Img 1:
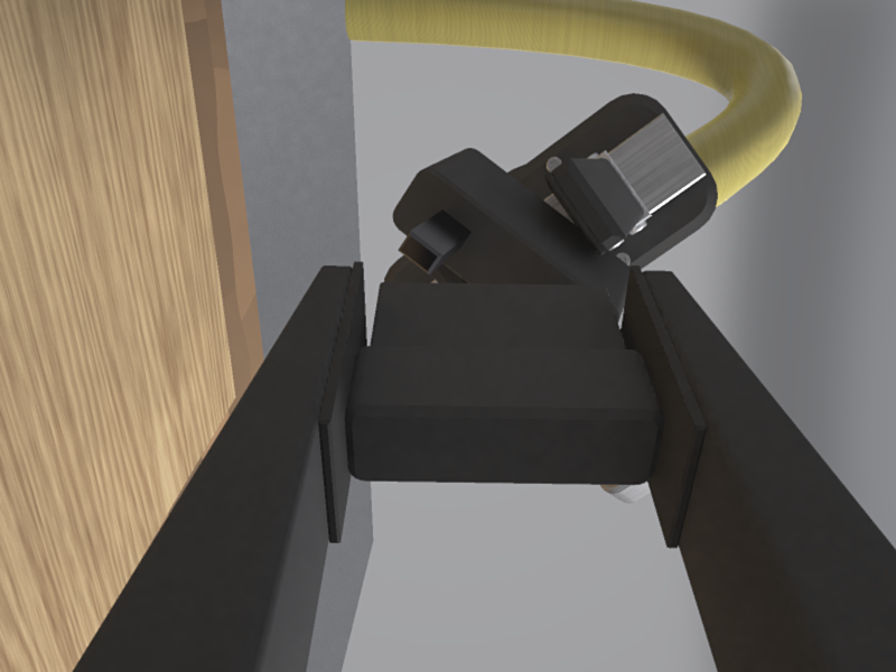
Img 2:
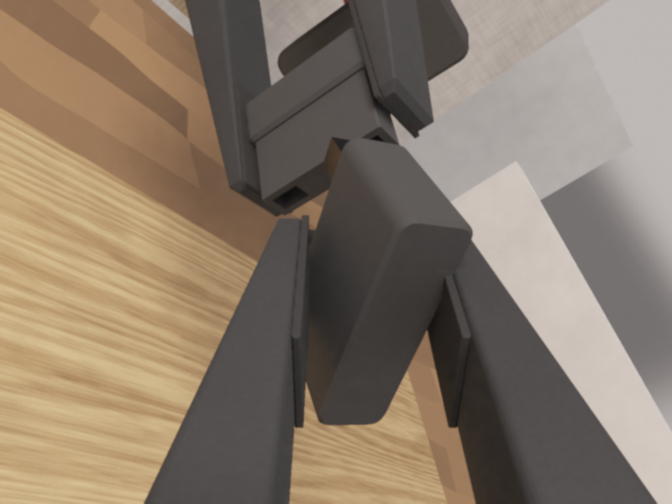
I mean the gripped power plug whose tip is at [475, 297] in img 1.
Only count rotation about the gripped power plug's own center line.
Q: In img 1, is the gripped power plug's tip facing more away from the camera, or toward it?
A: Toward

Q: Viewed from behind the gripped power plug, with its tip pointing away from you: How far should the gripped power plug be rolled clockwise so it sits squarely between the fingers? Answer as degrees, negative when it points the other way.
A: -17

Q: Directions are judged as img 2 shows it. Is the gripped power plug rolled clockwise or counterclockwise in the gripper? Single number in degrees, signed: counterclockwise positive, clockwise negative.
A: -17
